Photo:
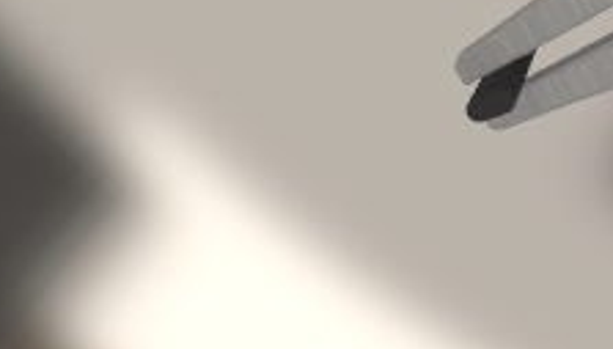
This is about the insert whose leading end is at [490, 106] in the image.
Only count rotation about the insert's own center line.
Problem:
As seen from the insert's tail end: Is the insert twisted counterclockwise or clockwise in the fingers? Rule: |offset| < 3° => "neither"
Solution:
Counterclockwise
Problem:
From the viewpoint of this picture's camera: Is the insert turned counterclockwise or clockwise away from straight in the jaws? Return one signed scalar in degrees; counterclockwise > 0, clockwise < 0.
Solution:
-7
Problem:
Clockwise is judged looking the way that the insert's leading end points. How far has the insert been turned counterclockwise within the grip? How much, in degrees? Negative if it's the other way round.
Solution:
7
